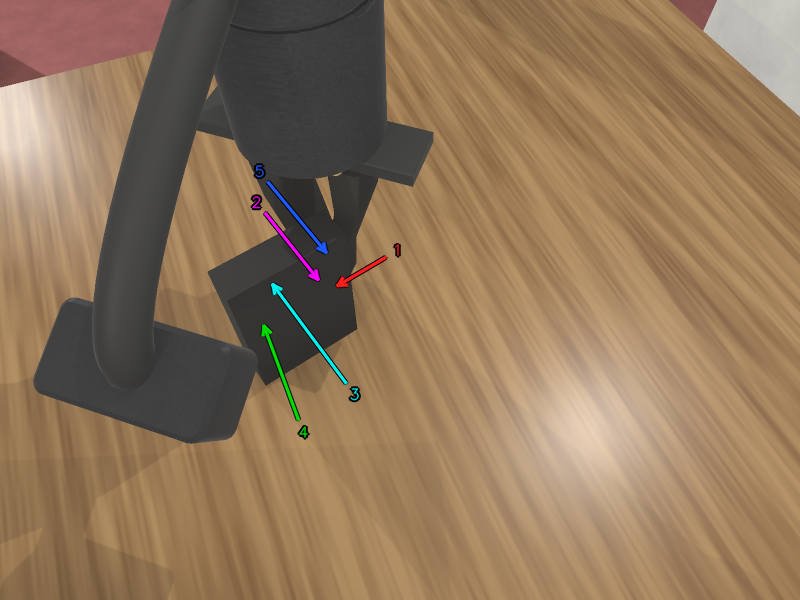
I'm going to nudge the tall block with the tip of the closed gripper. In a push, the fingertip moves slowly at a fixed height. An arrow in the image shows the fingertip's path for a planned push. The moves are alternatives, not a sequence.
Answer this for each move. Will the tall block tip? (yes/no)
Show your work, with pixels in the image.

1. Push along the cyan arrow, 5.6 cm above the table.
Center of mass: (292, 304)
Path: (345, 382) to (273, 284)
The push is 5.6 cm up, and the edge of the base is 0.8 cm past the center of mass.
Tipping takes table friction over about 0.1, and most tables have more.
Answer: yes

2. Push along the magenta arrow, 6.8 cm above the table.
Center of mass: (292, 304)
Path: (265, 213) to (317, 279)
The push is 6.8 cm up, and the edge of the base is 0.9 cm past the center of mass.
Tipping takes table friction over about 0.1, and most tables have more.
Answer: yes
